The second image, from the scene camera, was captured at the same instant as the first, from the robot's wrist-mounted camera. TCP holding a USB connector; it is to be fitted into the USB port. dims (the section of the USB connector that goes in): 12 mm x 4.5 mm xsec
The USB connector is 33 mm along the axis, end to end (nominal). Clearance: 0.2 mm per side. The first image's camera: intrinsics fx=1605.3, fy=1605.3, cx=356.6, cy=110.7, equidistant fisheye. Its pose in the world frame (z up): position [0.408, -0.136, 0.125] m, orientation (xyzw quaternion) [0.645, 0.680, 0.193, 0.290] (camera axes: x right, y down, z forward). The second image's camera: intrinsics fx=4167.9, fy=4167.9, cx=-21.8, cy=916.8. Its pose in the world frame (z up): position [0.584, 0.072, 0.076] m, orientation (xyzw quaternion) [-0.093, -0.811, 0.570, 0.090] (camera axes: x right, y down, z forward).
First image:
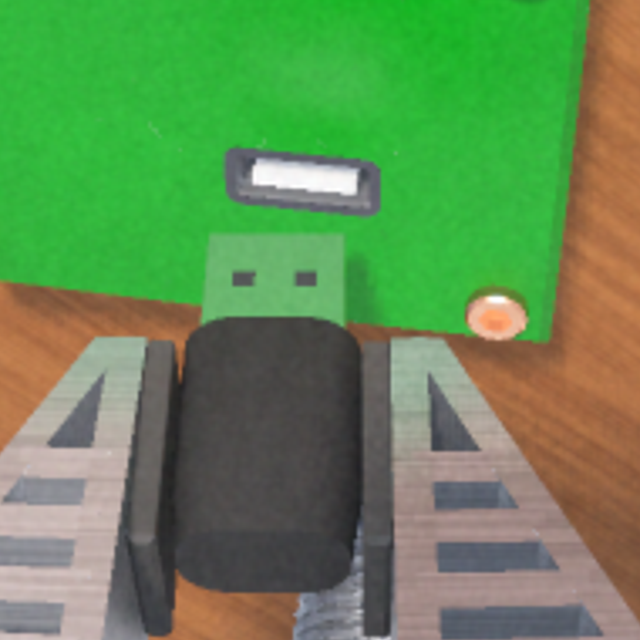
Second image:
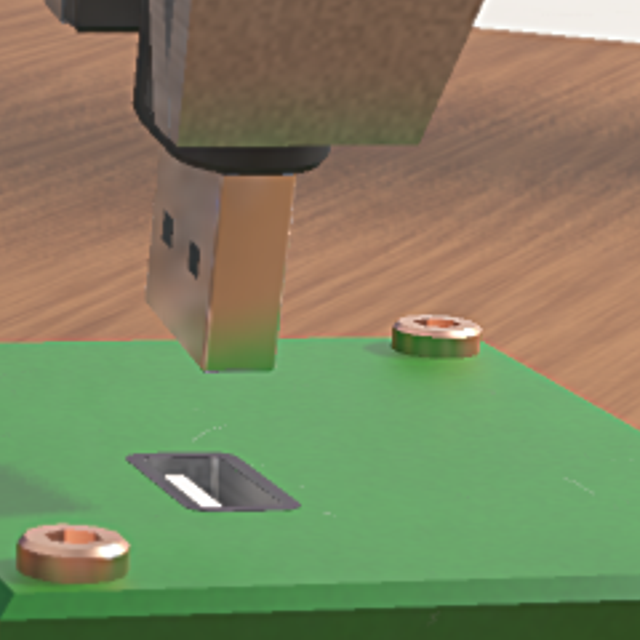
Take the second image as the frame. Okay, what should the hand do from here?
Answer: Tilt the USB connector's tail end 2.4° left and 8.0° to the far side, pivoting on its tip. Move the USB connector 0.7 mm right and 0.5 mm to the near side. Then guide it straight in.
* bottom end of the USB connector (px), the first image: (278, 249)
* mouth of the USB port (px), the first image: (302, 182)
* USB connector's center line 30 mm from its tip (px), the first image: (264, 530)
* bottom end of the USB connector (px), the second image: (208, 337)
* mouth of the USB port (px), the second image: (211, 481)
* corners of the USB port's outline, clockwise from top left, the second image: (141, 458), (218, 456), (284, 506), (203, 508)
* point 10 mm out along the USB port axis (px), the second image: (221, 313)
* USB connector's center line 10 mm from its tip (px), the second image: (225, 172)
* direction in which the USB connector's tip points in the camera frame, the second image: [-0.07, 0.88, 0.46]
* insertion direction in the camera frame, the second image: [-0.04, 0.94, 0.33]
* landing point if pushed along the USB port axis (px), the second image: (200, 478)
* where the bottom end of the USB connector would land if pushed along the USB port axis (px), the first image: (294, 185)
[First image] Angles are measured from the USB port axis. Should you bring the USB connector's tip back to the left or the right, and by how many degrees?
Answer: The right, 8.2°
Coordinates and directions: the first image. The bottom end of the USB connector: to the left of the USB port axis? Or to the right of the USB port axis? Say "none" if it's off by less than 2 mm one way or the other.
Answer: none
